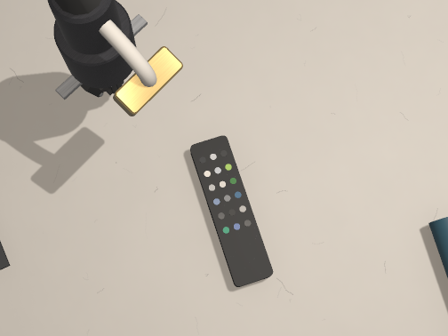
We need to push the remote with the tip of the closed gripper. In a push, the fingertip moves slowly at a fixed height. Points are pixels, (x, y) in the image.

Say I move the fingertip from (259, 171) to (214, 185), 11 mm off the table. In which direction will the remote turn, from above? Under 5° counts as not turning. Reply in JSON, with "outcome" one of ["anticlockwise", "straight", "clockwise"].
{"outcome": "anticlockwise"}
